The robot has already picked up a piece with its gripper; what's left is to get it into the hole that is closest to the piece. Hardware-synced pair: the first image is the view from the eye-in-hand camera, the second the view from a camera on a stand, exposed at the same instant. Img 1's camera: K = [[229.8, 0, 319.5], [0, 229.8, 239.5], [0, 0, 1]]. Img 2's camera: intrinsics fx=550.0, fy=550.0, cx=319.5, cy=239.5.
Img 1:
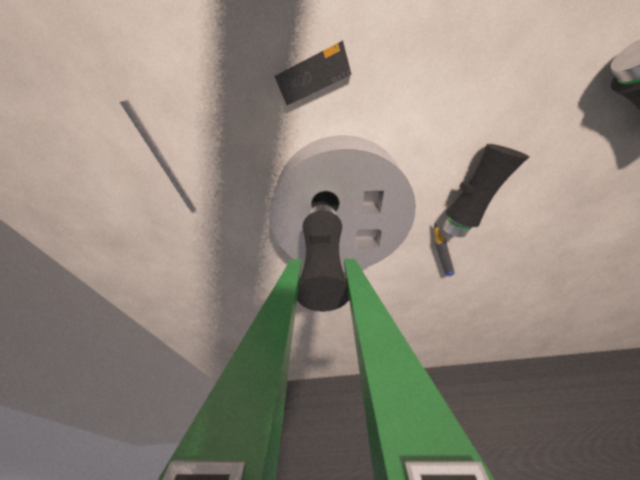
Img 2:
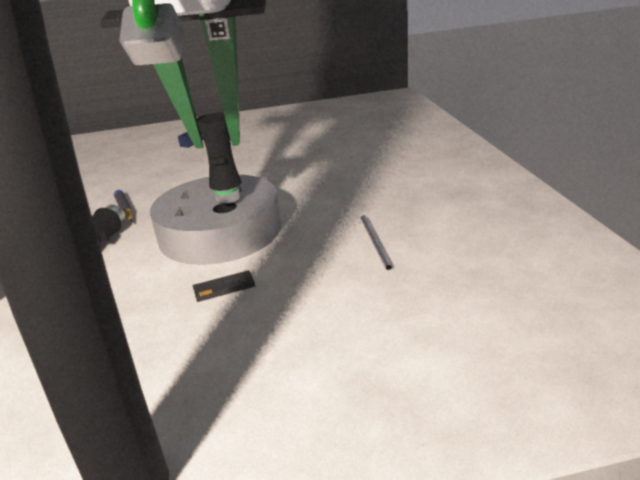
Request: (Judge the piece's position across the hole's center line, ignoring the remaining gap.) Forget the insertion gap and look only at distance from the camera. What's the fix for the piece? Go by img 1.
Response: Move it toward the camera.

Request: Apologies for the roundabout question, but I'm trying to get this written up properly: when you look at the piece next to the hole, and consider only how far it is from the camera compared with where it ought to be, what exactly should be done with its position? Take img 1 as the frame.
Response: Move it closer to the camera
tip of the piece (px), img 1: [322, 216]
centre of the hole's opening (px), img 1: [325, 203]
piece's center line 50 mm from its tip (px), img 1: [322, 256]
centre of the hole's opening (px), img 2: [224, 207]
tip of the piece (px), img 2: [228, 198]
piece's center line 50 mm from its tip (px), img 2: [219, 151]
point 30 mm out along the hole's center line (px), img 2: [219, 180]
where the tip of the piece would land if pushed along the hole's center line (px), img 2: [229, 203]
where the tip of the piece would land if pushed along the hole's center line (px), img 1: [322, 213]
